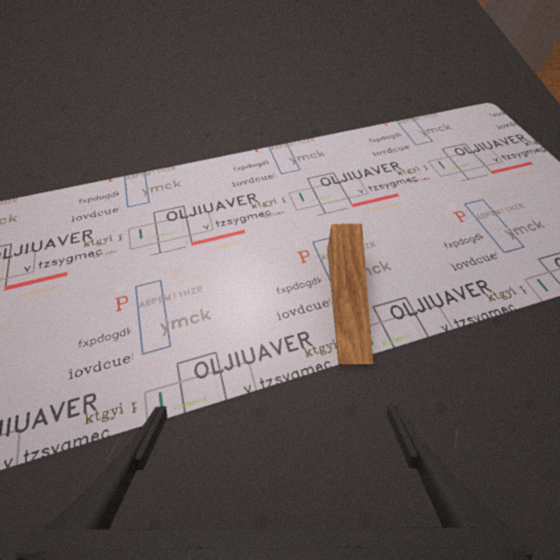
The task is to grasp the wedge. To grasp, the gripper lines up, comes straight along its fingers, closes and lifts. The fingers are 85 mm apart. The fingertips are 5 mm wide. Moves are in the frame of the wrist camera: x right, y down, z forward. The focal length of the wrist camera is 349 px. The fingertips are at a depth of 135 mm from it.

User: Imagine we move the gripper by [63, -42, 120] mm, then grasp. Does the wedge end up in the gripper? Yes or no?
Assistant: Yes
